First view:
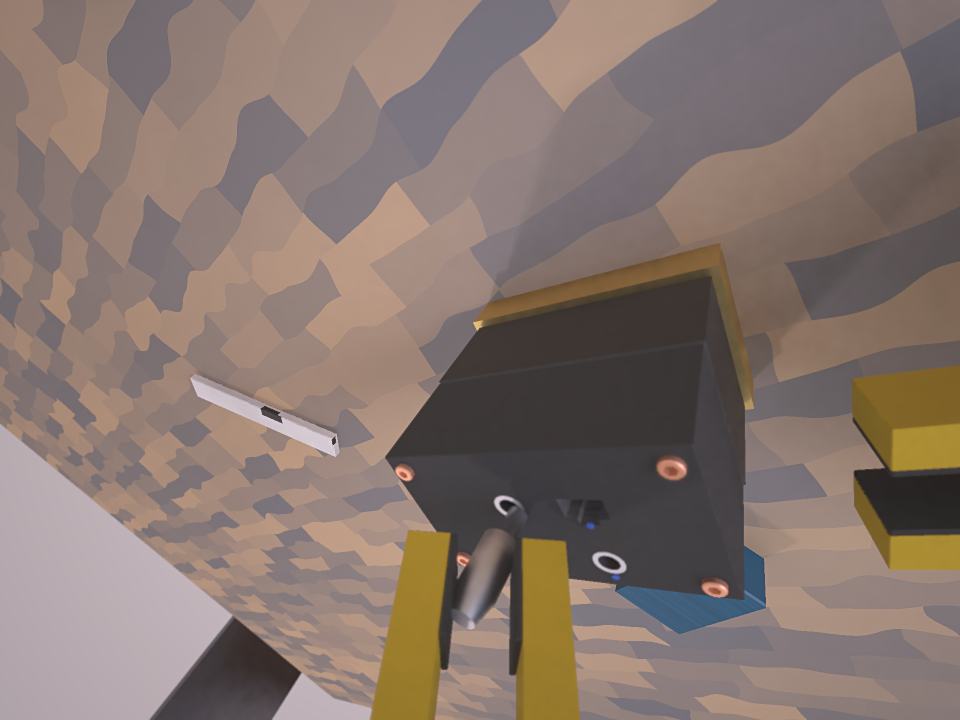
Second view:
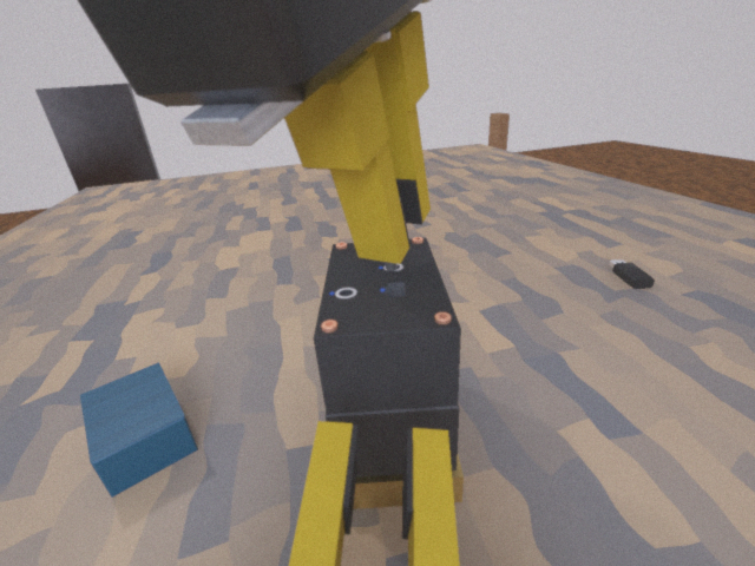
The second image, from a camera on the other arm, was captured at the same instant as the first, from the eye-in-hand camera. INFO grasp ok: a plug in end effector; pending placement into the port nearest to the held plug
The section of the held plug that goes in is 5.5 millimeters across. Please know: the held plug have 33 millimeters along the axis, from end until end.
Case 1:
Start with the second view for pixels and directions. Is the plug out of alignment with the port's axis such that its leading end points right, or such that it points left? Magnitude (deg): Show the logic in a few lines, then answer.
Leading end at (390, 269)
10 mm back along its center line: (391, 248)
If it were straight, that would be at (389, 249)
The difference has a component of 1.6 px right
At about 2.21 px/mm, that's 1.6 / 2.21 = 0.7 mm
Its rear end leans asin(0.7 / 10) = 4° that way, so its leading end points left
Answer: Left, 4°
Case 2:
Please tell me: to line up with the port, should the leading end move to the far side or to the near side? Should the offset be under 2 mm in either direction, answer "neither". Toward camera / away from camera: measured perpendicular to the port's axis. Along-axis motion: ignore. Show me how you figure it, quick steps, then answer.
The second view: leading end at (390, 269), port at (393, 267)
The first view: leading end at (519, 511), port at (509, 507)
Let g be the gap along the axis, d the offset away from the second view's camera, and s the offset to the right in the second view
s ≈ -1.2 mm
In the second view it looks -0.9 mm out along the axis: 0.9 g + 0.43 d = -0.9
In the first view it looks 3.0 mm across the axis (right is positive): -0.8 d - 0.6 s = 3.0
Solving: g = 0.4 mm, d = -2.8 mm
Answer: Far side
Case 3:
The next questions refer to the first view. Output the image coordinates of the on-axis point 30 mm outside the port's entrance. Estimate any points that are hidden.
(464, 608)
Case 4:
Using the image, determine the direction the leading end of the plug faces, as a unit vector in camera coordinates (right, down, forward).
[0.46, -0.51, 0.72]
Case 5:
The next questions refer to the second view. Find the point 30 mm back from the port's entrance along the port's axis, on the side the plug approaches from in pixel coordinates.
(390, 205)
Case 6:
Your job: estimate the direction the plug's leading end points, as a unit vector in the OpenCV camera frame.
[-0.01, 0.91, 0.42]
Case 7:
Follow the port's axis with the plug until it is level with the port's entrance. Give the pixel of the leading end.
(390, 269)
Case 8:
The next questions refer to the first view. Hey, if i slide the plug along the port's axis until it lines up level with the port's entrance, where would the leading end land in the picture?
(519, 510)
